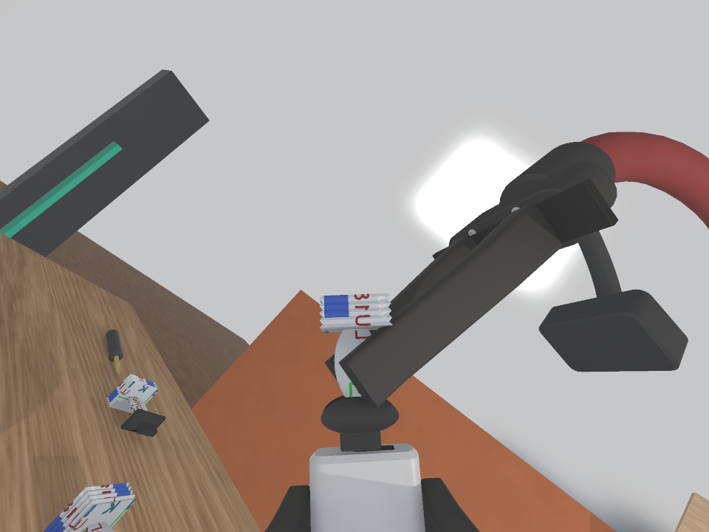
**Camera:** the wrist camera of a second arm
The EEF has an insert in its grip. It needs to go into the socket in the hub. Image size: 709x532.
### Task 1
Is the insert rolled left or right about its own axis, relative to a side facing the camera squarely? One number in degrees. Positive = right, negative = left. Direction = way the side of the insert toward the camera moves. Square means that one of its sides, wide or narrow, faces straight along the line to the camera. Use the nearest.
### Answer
2
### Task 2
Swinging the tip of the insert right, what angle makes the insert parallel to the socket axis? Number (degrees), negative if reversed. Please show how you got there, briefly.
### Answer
Tip at [360, 448]
50 mm back along its center line: [355, 321]
If it were straight, that would be at [354, 321]
The difference has a component of 0.8 px right
At about 2.31 px/mm, that's 0.8 / 2.31 = 0.3 mm
Its tail end leans asin(0.3 / 50) = 0° that way
So: 0
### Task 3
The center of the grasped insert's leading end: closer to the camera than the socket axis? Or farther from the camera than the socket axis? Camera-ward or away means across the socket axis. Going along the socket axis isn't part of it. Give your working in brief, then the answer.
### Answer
Tip at [360, 448], socket at [373, 448]
Gap along the axis ≈ 0.9 mm
Pushed straight in, it lands at [360, 451]
Its miss has a component of 2.2 px closer to the camera
Scale that way ≈ 0.79 px/mm
Offset = 2.2 / 0.79 = 2.8 mm
So: Closer
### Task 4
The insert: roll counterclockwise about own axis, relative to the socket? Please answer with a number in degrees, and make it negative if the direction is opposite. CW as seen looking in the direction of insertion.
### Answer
2
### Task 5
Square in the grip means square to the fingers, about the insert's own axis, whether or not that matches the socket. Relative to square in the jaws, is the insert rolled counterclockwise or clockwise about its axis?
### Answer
Clockwise
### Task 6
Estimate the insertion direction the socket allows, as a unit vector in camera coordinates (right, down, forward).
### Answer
[0.05, 0.97, -0.22]
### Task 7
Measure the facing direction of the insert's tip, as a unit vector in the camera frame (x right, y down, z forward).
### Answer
[0.05, 0.96, -0.26]
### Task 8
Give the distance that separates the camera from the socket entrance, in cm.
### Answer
15.3 cm
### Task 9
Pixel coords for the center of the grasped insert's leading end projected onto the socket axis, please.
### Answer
[373, 445]
